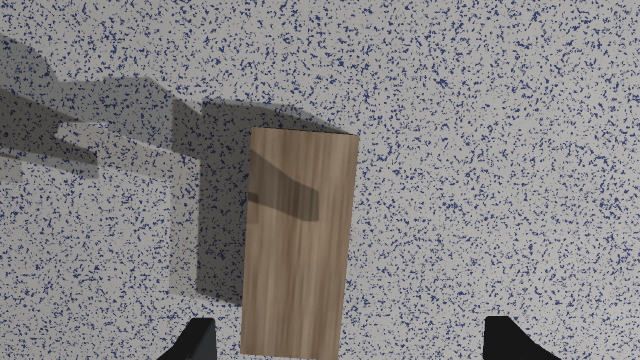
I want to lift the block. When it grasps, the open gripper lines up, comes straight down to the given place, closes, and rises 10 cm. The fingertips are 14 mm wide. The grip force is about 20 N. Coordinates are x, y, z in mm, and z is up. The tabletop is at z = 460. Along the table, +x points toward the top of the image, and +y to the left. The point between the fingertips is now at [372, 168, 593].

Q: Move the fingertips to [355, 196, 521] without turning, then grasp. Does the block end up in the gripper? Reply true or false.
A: false
